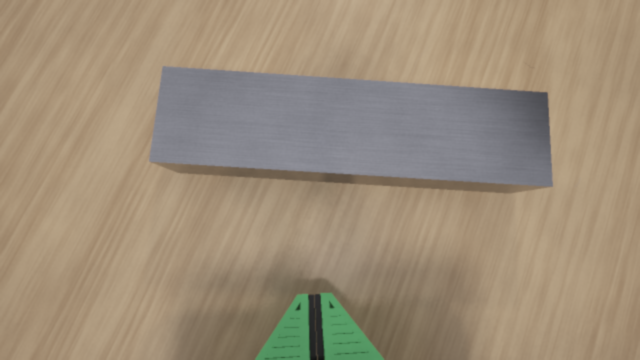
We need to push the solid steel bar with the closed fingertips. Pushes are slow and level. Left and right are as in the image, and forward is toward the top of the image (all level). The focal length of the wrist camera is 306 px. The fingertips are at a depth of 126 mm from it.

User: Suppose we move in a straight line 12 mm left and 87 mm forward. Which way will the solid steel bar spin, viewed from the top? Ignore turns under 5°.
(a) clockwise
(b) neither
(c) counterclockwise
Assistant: a

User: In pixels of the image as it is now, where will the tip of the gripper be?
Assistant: [289, 98]

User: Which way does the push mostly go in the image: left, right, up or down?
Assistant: up

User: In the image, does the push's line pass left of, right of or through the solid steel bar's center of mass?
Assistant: Left of it
